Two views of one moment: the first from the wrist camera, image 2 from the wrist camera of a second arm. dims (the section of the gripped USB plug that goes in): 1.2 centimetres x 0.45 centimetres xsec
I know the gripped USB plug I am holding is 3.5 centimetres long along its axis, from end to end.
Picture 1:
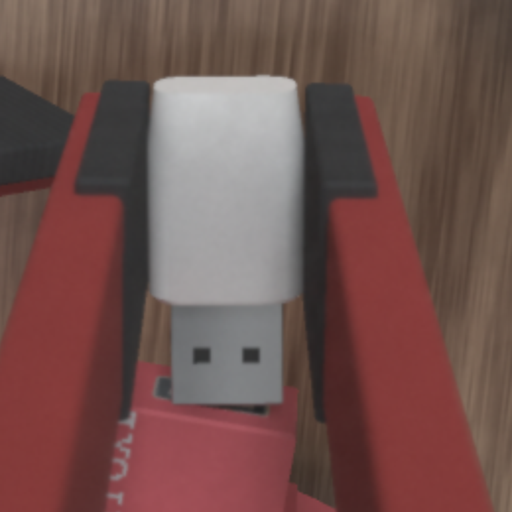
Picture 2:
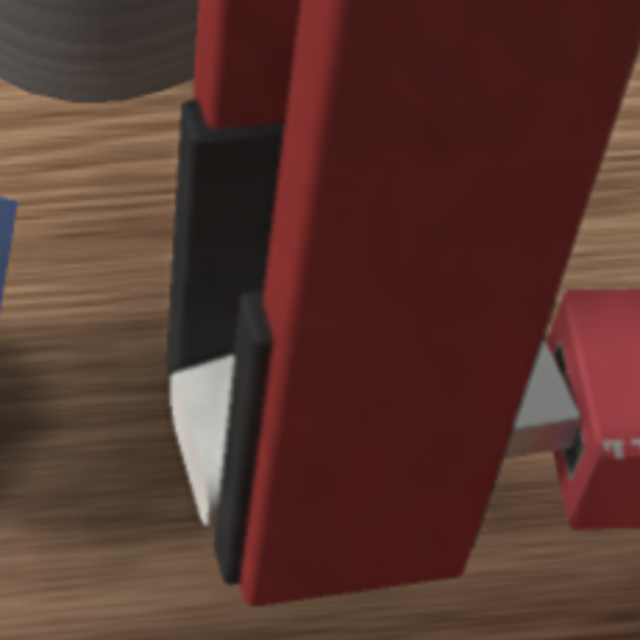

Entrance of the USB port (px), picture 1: x=212, y=396
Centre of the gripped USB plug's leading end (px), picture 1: x=227, y=396
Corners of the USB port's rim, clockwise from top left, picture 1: x=159, y=377, x=267, y=395, x=266, y=415, x=155, y=396
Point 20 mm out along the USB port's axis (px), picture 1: x=240, y=226
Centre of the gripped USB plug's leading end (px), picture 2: x=555, y=384
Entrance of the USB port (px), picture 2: x=565, y=410
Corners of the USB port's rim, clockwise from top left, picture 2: x=560, y=342, x=584, y=448, x=570, y=478, x=548, y=374
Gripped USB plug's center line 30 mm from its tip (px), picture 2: x=240, y=439
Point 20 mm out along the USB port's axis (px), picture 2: x=352, y=414
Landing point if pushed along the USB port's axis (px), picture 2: x=567, y=383
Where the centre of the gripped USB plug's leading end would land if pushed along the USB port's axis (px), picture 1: x=225, y=406
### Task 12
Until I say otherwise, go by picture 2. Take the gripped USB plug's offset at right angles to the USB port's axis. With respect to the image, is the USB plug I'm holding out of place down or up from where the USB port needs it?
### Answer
up
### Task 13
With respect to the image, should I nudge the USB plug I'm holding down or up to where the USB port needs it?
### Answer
down
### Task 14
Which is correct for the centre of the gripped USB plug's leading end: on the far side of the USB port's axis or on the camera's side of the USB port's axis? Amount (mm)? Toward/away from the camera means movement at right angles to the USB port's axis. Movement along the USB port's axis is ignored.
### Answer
Camera's side, 1 mm
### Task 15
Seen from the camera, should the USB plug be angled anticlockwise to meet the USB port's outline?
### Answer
No
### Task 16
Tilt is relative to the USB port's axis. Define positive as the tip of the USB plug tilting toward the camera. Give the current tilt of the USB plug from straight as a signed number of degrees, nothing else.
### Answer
-4.4
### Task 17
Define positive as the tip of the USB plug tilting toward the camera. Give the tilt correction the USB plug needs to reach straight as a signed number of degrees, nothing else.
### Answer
4.4
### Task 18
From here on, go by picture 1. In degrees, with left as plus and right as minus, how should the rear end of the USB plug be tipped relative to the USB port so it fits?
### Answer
-9.6°
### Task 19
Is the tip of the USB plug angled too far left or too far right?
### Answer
Too far right
